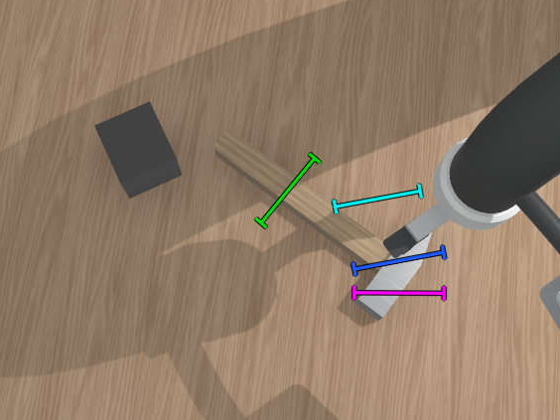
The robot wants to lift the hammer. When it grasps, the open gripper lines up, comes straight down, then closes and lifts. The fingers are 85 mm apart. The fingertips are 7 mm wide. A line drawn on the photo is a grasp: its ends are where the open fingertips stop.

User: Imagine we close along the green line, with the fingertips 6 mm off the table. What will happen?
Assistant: It swings in the fingers, since they grip too far from its center of mass.
